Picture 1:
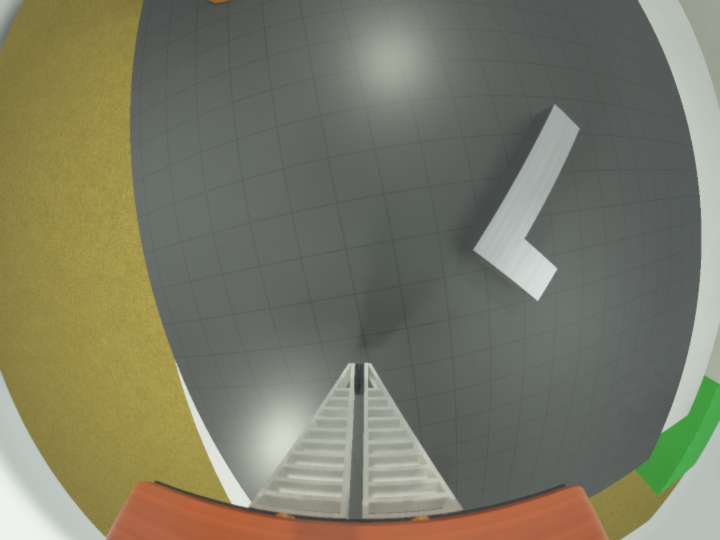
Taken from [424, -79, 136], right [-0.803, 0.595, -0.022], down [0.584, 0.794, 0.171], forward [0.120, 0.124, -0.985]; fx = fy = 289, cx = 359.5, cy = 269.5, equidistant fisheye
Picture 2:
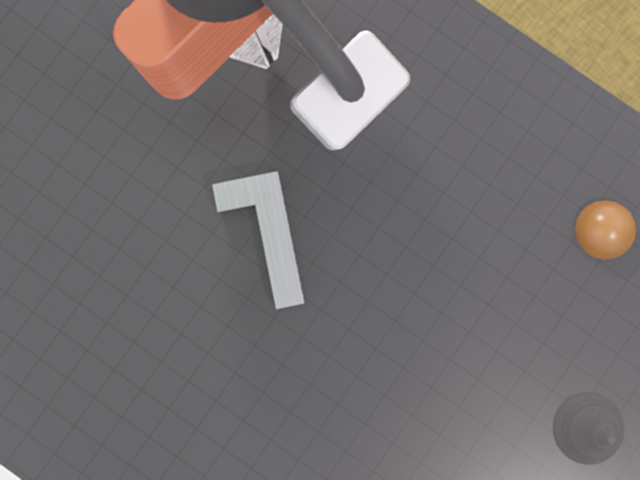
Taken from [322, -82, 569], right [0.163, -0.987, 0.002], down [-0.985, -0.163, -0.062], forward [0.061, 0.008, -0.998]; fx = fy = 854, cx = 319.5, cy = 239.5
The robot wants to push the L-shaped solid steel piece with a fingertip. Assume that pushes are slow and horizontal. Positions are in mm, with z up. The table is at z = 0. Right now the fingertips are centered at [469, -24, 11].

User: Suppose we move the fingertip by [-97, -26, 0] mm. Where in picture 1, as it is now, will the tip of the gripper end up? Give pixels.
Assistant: [496, 206]

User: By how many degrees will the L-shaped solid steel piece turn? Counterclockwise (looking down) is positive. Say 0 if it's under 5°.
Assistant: -8
